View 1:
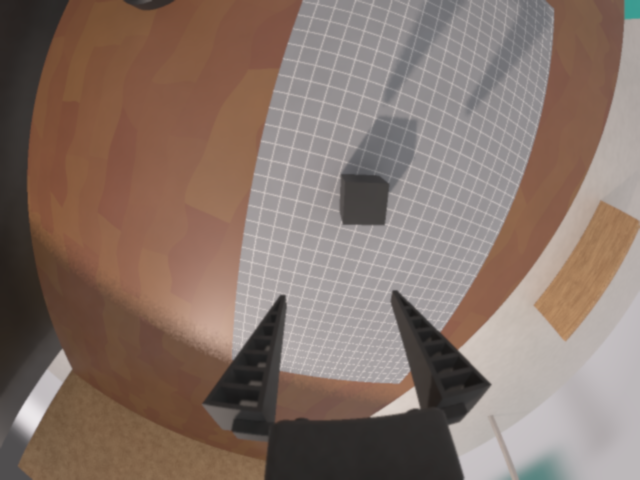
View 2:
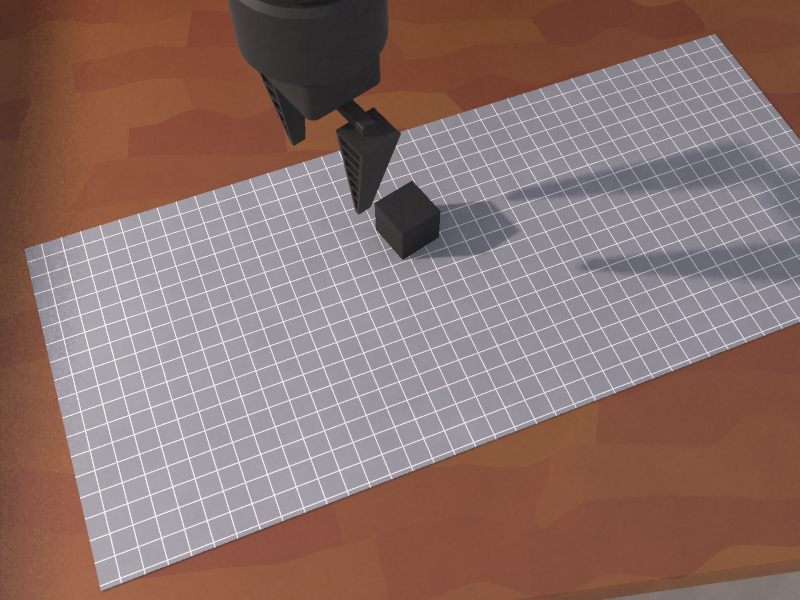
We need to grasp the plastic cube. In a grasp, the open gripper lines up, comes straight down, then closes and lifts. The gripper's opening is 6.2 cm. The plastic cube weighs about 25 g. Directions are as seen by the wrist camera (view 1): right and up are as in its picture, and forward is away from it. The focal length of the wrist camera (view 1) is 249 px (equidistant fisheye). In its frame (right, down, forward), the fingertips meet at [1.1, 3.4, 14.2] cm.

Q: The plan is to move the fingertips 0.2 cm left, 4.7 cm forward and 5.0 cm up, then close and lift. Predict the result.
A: A finger hits the plastic cube on the way in.

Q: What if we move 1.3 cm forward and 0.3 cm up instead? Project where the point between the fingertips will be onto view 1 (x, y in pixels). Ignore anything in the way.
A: [337, 290]

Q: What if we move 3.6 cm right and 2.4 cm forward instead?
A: [388, 289]

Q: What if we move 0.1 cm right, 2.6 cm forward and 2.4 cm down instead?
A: [337, 322]

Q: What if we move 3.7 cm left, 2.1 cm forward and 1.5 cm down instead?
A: [282, 312]
